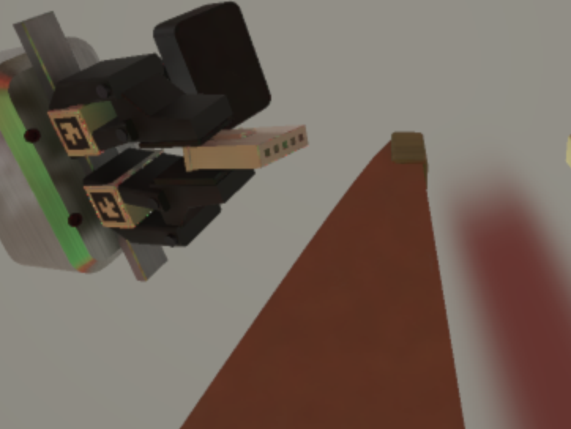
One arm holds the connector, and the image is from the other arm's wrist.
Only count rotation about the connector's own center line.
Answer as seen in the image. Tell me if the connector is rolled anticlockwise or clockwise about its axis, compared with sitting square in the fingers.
clockwise
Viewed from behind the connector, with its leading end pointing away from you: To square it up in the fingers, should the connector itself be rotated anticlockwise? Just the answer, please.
no
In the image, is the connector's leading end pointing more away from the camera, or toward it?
toward
